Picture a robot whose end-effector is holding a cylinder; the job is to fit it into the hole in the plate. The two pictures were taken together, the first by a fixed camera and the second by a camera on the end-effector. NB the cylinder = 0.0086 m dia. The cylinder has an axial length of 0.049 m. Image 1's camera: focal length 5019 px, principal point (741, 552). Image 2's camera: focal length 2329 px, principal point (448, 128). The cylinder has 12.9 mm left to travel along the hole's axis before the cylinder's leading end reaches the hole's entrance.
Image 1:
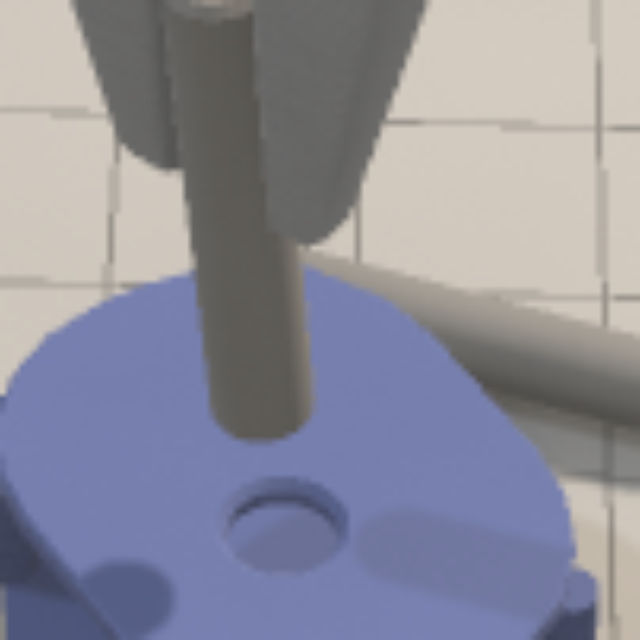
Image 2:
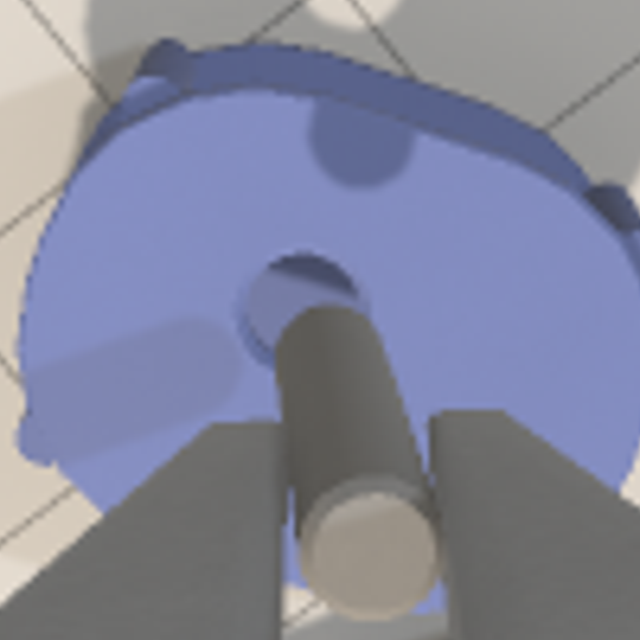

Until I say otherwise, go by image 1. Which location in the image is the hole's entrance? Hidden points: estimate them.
(282, 526)

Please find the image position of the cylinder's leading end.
(263, 410)

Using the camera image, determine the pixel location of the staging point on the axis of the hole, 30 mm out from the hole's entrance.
(284, 278)

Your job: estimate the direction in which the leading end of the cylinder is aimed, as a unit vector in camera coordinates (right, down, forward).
[0.00, 0.65, 0.76]

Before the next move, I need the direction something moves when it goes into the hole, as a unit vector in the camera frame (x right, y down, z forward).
[-0.08, 0.66, 0.75]

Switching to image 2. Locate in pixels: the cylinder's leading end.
(329, 356)

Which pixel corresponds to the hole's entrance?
(302, 311)

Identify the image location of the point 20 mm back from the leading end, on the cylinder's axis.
(344, 422)

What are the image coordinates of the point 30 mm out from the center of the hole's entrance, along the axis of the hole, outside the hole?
(298, 425)

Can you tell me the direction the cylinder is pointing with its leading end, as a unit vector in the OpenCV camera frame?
[-0.10, -0.13, 0.99]

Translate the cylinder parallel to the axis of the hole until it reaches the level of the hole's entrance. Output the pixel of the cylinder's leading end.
(328, 312)

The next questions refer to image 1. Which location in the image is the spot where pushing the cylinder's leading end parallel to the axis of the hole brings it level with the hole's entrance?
(262, 513)

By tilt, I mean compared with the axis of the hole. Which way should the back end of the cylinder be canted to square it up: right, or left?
It should be canted right.

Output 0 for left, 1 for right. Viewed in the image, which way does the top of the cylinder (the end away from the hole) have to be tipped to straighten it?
1

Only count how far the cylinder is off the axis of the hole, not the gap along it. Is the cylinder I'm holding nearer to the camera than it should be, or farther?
It's farther than it should be.

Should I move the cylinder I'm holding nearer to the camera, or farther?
I should move it nearer.
